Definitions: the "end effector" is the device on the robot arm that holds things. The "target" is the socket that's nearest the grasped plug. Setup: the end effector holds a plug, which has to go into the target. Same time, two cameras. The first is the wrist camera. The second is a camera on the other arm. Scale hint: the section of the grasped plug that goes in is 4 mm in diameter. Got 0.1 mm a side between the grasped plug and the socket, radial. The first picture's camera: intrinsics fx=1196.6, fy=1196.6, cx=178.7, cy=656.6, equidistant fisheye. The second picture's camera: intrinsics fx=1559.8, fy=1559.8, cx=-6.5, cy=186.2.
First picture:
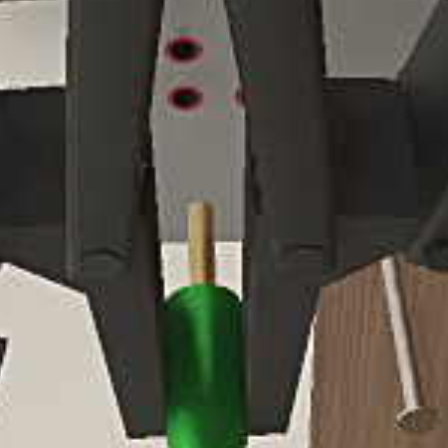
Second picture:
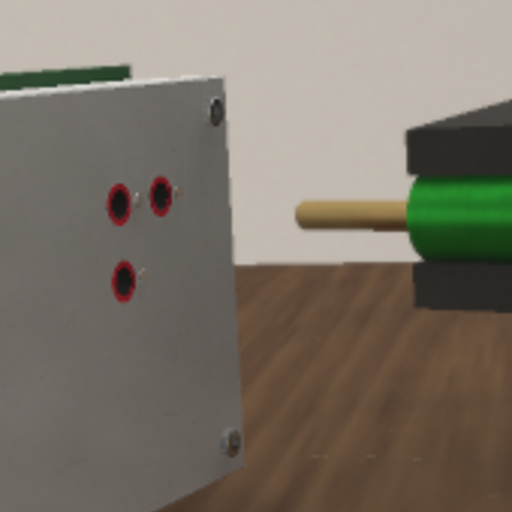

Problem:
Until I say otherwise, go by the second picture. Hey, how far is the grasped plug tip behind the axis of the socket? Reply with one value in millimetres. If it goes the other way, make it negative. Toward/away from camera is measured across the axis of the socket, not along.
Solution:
3
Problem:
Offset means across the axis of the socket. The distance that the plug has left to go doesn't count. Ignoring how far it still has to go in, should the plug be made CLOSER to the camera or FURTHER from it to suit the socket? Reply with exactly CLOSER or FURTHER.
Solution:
CLOSER
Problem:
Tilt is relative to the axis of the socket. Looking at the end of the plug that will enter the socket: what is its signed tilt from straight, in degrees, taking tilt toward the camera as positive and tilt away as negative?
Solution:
-3°
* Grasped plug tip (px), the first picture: [200, 206]
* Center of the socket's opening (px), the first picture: [185, 98]
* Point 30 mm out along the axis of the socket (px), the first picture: [190, 234]
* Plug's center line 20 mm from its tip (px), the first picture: [203, 316]
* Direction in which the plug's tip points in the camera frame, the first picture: [-0.01, -0.96, 0.28]
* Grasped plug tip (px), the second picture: [300, 215]
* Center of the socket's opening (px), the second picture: [119, 204]
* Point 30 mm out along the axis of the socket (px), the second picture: [309, 206]
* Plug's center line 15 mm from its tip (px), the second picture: [404, 215]
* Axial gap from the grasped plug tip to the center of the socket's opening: 27 mm
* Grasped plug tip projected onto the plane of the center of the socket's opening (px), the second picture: [131, 213]
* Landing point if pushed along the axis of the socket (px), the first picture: [194, 85]
